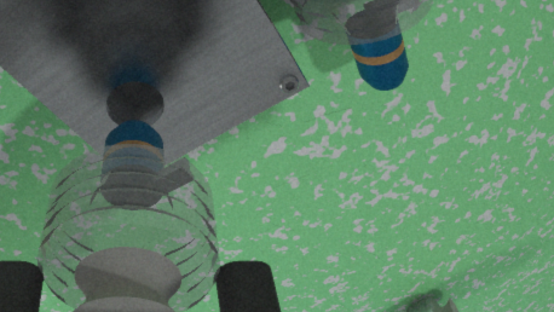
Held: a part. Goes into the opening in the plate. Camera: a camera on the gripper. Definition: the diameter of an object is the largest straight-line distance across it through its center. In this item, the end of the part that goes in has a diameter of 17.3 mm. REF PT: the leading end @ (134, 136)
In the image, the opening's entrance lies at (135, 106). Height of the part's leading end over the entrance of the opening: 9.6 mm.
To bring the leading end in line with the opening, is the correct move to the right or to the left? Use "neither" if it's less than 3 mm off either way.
neither

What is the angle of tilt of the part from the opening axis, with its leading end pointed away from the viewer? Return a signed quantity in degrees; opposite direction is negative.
-0.1

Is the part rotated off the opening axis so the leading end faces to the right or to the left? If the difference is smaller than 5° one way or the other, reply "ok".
ok

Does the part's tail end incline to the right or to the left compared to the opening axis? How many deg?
left, 2.1°

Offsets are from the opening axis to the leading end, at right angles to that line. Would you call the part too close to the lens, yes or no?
No

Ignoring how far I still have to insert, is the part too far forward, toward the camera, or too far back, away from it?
It's too far back.

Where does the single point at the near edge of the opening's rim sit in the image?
(134, 81)

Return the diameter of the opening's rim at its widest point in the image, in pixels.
58 px

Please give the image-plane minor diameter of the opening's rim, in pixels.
47 px

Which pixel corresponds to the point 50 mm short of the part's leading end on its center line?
(128, 273)

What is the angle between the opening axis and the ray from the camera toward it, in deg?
34.2°

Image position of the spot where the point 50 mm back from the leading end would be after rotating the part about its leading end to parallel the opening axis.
(136, 273)

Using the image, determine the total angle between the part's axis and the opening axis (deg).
2.1°
